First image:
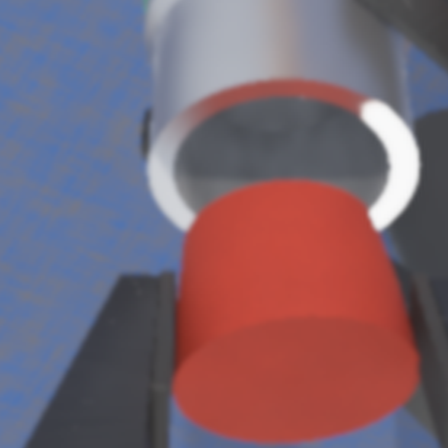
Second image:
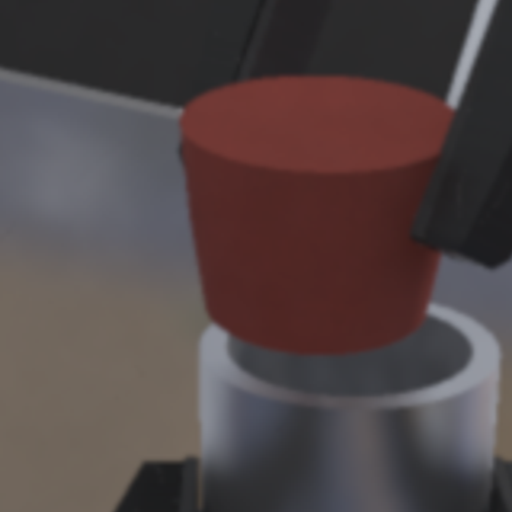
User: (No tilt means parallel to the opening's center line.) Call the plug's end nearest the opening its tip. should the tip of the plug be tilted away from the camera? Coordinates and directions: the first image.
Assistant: yes

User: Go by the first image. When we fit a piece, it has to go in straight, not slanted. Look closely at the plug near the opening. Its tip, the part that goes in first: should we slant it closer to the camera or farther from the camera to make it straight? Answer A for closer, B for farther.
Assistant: B

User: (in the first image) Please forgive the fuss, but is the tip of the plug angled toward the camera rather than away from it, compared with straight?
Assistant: Yes

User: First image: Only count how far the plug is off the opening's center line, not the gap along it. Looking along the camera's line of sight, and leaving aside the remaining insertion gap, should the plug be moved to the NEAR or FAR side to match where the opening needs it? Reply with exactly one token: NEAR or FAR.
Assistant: NEAR

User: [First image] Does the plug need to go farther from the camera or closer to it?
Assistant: Closer to the camera, by 5.8 mm.

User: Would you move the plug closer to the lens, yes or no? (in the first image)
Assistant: Yes

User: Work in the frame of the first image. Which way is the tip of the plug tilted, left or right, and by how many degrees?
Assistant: Left, 4.1 degrees

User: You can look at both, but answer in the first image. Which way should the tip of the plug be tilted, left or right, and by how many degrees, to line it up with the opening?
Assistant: Right, 4.1 degrees
